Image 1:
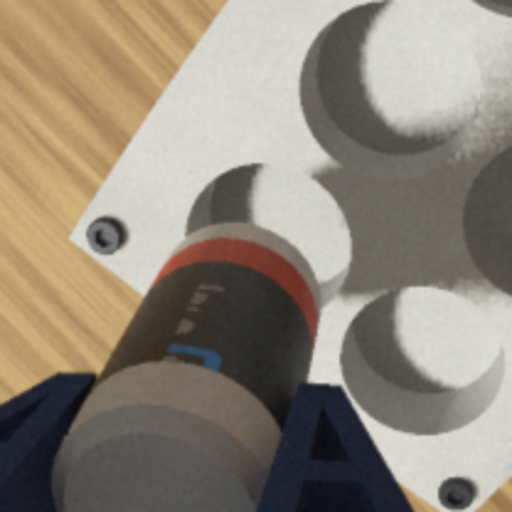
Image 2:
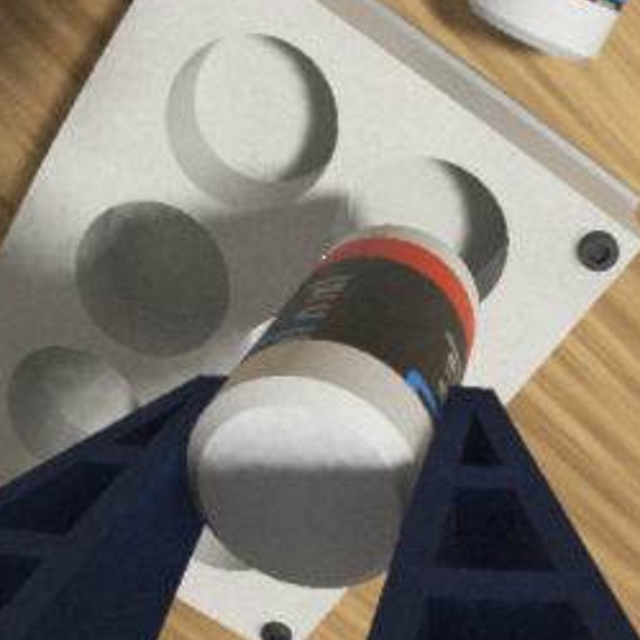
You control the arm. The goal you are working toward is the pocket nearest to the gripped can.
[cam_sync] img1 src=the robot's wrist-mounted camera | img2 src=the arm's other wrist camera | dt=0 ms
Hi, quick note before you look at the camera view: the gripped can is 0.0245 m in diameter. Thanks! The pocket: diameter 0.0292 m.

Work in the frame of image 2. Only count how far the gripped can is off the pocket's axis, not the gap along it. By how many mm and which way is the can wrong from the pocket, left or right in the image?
1 mm left

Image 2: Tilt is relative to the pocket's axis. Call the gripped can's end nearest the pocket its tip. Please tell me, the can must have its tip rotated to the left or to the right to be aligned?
To the left.

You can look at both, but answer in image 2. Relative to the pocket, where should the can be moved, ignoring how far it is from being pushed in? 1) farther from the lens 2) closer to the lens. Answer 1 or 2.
2

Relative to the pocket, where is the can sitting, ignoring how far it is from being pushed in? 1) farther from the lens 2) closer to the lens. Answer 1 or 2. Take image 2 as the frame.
1

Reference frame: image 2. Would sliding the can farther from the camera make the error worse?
Yes
